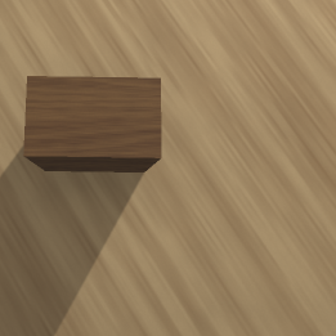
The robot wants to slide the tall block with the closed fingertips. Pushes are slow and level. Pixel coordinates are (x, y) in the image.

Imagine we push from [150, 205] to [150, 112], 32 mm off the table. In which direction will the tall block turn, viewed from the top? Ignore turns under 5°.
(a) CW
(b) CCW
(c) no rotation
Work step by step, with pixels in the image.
In the image, it goes mostly up.
The center of mass is at [94, 131].
The push's line passes right of the center of mass.
Pushing up, right of the center of mass, turns it counterclockwise.
Answer: b
